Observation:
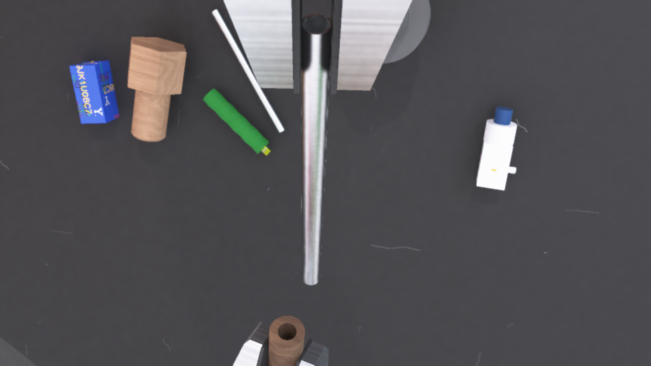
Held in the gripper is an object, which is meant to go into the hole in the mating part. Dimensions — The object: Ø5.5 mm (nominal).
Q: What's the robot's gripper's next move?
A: Tilt the object's rear end 3 degrees right and 8 degrees away from the camera, pivoting on its leading end. Shift the object 5.9 mm left and 1.9 mm toward the camera. Then guide it straight in.
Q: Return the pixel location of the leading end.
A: (311, 276)
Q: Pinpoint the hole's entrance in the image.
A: (287, 331)
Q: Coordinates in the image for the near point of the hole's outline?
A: (286, 340)
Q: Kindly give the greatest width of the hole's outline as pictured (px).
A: 19 px
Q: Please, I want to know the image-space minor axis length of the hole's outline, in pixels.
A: 17 px
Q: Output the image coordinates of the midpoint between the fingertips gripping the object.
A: (315, 66)
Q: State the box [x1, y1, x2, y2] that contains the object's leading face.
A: [301, 268, 320, 285]
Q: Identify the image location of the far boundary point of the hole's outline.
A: (288, 323)
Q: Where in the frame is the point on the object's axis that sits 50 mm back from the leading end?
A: (313, 178)
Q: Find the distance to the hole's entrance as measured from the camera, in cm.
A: 21.6 cm
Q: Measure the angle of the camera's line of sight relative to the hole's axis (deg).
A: 30 degrees
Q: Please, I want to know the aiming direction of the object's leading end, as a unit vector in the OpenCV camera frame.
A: [-0.02, 0.58, 0.81]
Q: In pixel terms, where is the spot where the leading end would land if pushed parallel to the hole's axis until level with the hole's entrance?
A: (305, 327)
